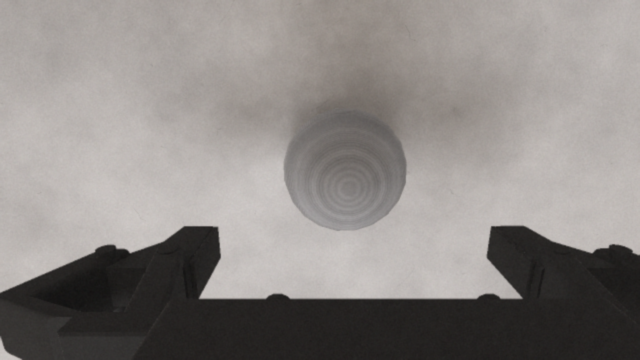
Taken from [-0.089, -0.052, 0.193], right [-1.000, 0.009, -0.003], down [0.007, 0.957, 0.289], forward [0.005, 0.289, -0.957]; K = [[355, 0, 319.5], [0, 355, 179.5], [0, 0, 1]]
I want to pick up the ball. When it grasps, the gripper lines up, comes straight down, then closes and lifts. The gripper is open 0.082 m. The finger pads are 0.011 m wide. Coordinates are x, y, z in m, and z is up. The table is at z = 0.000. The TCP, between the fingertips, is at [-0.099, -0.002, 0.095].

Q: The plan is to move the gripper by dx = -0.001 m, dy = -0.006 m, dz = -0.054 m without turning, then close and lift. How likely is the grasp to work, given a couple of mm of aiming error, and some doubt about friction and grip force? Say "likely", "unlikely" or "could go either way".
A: could go either way
